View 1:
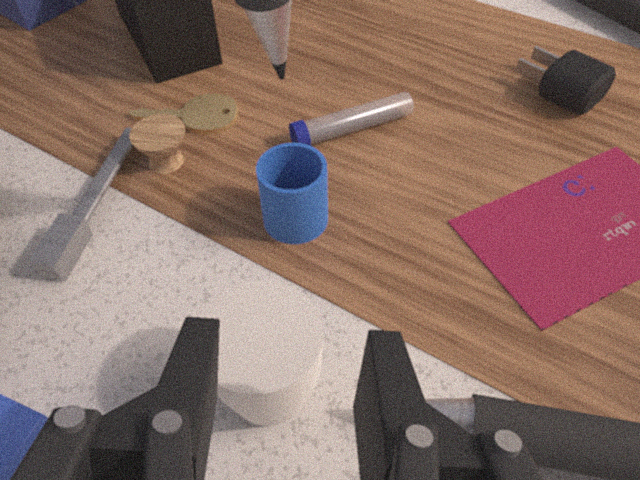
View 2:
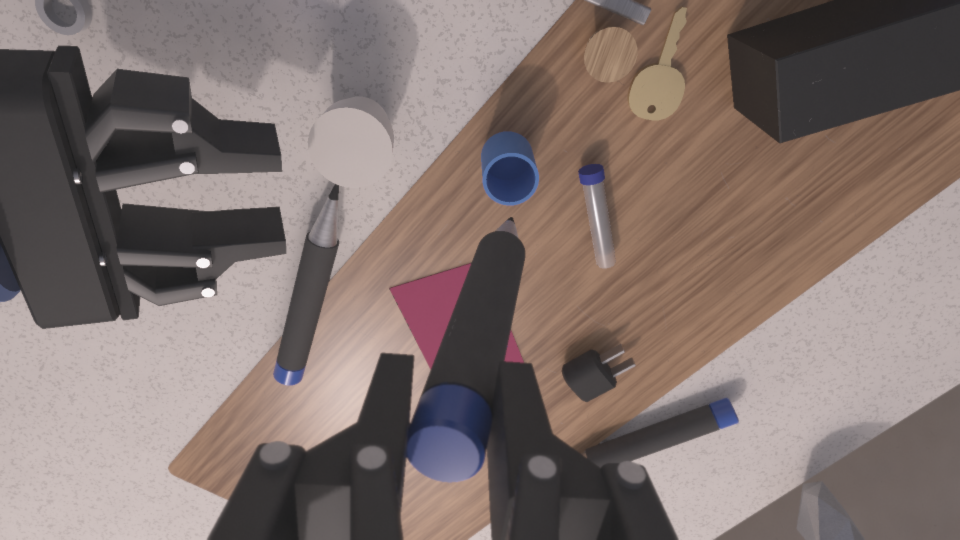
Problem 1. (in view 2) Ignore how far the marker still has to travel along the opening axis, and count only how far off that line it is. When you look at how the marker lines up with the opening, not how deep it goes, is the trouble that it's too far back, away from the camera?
No
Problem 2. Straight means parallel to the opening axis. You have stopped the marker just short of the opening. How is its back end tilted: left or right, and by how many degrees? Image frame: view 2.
Left, 9.1°
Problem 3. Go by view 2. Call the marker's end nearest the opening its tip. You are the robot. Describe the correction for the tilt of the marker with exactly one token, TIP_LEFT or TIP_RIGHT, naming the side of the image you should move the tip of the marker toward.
TIP_LEFT
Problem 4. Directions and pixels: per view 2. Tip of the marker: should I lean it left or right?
Left.
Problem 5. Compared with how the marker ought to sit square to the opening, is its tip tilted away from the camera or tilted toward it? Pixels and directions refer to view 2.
Away from the camera
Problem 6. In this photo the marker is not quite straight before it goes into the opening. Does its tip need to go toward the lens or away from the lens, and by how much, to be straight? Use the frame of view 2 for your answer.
Toward the lens, 6.8°
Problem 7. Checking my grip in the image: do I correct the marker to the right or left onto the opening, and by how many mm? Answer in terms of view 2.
Right, 2.4 mm
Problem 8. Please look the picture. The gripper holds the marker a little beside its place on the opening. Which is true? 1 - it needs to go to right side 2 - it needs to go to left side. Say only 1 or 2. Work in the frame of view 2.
1
